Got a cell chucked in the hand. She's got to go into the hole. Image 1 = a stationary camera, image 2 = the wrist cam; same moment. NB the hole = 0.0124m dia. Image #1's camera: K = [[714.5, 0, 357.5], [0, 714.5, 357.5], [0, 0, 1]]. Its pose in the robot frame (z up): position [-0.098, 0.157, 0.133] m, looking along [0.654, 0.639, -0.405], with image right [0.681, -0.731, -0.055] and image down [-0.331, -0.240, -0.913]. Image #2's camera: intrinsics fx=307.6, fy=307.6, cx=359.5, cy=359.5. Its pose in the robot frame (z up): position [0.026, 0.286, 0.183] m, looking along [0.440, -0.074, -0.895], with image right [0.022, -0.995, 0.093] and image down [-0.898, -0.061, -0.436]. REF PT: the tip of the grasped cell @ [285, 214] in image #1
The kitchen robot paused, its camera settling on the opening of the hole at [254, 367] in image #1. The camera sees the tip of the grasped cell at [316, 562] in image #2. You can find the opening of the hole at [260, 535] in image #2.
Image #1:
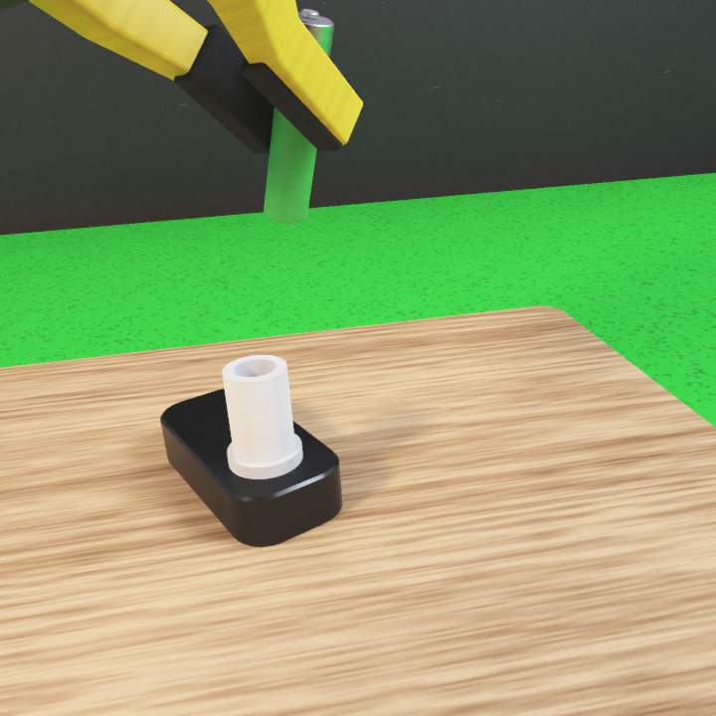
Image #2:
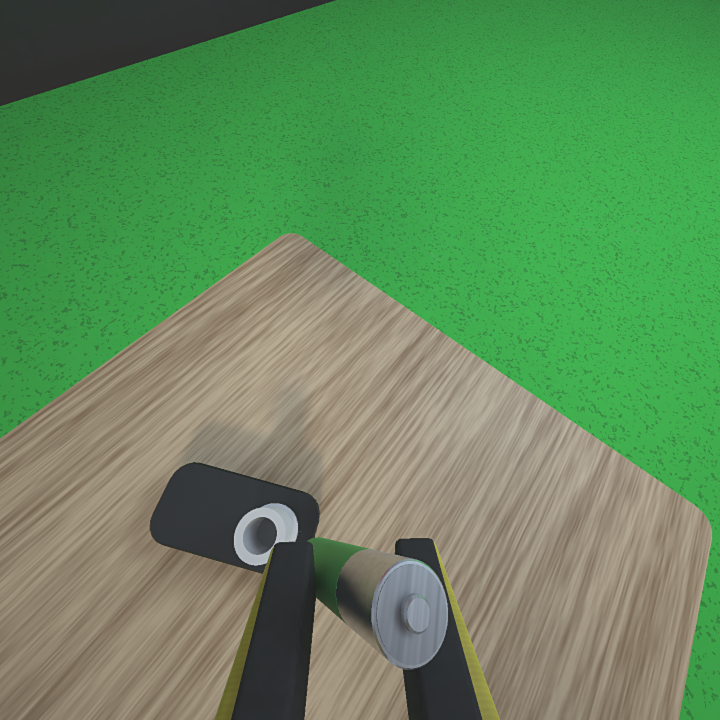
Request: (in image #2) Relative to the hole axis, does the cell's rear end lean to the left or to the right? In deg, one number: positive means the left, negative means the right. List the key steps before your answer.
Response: Tip at [316, 562]
30 mm back along its center line: [366, 587]
If it were straight, that would be at [309, 593]
The difference has a component of 57.2 px to the right
At about 6.55 px/mm, that's 57.2 / 6.55 = 8.7 mm
Its rear end leans asin(8.7 / 30) = 17° that way, so its tip points to the left
=> -17
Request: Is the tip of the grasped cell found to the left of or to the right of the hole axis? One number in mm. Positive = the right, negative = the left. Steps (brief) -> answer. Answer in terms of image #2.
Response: Tip at [316, 562], hole at [260, 535]
Gap along the axis ≈ 47.7 mm
Pushed straight in, it lands at [320, 543]
Its miss has a component of 61.3 px to the right
Scale that way ≈ 2.71 px/mm
Offset = 61.3 / 2.71 = 22.6 mm
=> 22.6
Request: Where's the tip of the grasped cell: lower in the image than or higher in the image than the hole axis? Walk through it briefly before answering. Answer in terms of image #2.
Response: Tip at [316, 562], hole at [260, 535]
Gap along the axis ≈ 47.7 mm
Pushed straight in, it lands at [320, 543]
Its miss has a component of 8.2 px toward the bottom of the picture
Scale that way ≈ 3.09 px/mm
Offset = 8.2 / 3.09 = 2.7 mm
=> Lower
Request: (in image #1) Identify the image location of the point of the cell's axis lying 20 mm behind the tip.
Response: [295, 132]
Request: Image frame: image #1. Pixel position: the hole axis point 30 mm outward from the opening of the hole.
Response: [242, 268]
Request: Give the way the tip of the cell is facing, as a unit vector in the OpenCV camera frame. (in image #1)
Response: [-0.17, 0.81, 0.56]
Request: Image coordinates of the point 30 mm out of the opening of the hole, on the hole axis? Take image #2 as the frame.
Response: [239, 543]
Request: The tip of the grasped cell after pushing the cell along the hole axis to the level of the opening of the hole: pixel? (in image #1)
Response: [302, 391]
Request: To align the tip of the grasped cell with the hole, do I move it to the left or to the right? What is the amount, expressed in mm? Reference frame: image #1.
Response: 12.4 mm left
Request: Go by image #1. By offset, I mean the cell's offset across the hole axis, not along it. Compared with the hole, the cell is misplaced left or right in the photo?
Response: Right
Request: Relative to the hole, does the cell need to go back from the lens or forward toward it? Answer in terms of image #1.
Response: Back from the lens, 19.1 mm.
